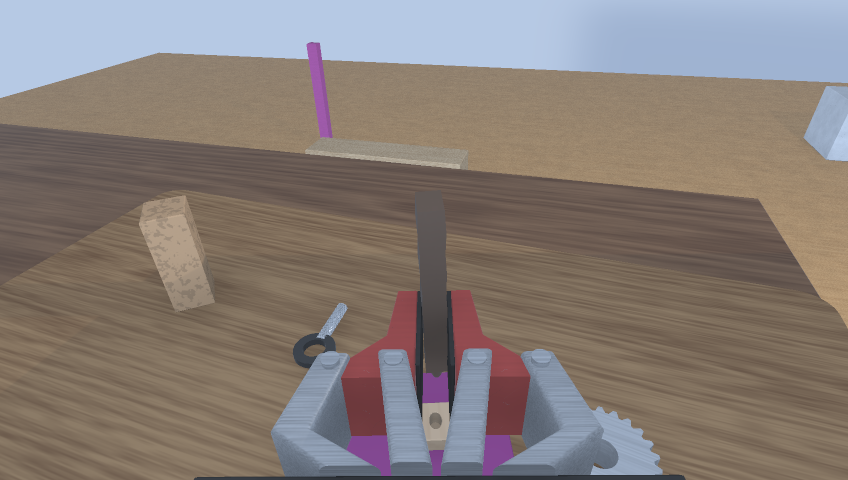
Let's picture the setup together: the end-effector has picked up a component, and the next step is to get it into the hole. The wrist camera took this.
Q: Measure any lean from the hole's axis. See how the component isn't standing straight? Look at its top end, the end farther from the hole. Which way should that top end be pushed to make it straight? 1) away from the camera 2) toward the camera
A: 1

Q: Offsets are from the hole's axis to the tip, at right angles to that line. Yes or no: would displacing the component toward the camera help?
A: No
